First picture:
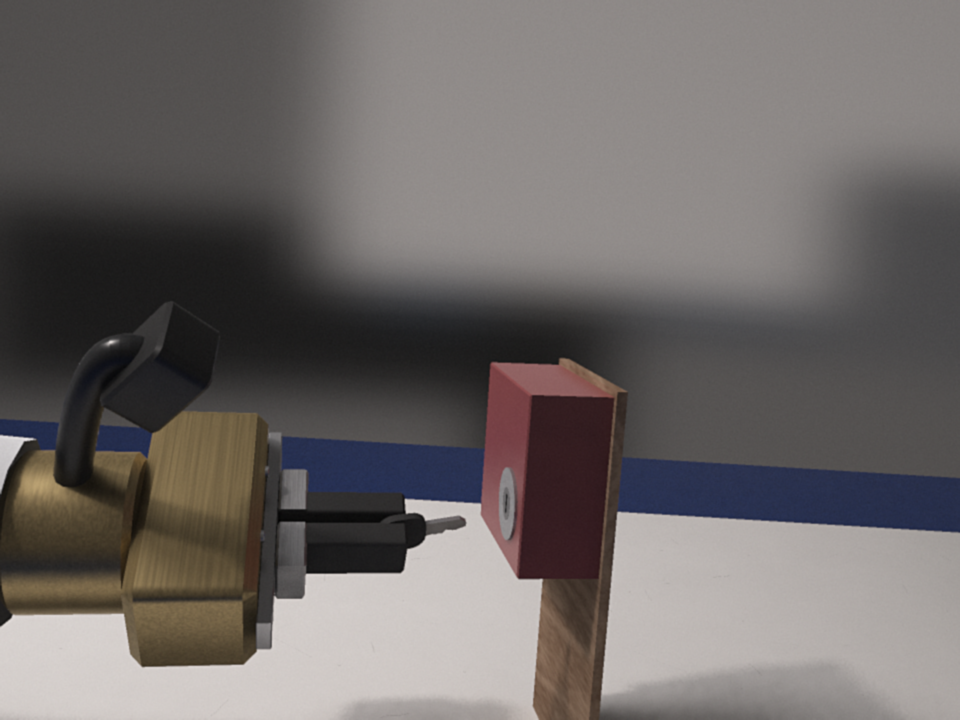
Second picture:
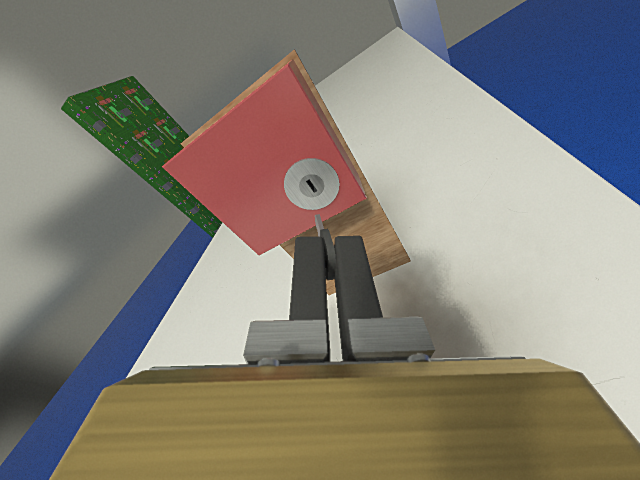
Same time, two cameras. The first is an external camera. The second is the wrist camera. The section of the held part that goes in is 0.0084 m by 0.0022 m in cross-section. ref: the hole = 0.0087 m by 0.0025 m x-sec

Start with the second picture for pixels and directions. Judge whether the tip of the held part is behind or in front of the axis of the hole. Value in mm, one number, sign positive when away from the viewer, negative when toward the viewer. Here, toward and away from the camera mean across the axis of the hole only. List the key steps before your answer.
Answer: The second picture: tip at (316, 217), hole at (311, 186)
The first picture: tip at (465, 522), hole at (506, 503)
Let g be the gap along the axis, d the offset away from the second picture's camera, and s the offset to the right in the second picture
s ≈ 2.4 mm
In the second picture it looks 16.5 mm out along the axis: 0.45 g + 0.89 d - 0.02 s = 16.5
In the first picture it looks 17.8 mm out along the axis: 0.98 g + 0.17 d - 0.14 s = 17.8
Solving: g = 16.7 mm, d = 10.1 mm
=> 10.1

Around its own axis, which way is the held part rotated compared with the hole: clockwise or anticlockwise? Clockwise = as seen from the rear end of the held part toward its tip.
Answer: Clockwise

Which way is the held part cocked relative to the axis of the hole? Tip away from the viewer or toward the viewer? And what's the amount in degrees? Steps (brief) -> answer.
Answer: If it were straight, the held part would be seen about 34° from end-on
It's seen about 38° from end-on
Its rear end leans 38 - 34 = 4° away from the viewer, so its tip points toward the viewer
=> Toward, 4°

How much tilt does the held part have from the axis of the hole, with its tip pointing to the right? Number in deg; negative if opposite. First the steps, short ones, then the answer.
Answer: Tip at (316, 217)
30 mm back along its center line: (327, 256)
If it were straight, that would be at (317, 254)
The difference has a component of 9.9 px to the right
At about 2.22 px/mm, that's 9.9 / 2.22 = 4.5 mm
Its rear end leans asin(4.5 / 30) = 9° that way, so its tip points to the left
=> -9
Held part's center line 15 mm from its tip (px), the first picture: (432, 527)
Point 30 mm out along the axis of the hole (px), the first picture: (438, 502)
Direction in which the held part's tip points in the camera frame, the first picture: [0.96, -0.11, 0.26]
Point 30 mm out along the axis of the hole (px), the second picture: (311, 215)
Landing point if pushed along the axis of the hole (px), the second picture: (316, 201)
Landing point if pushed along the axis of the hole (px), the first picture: (503, 522)
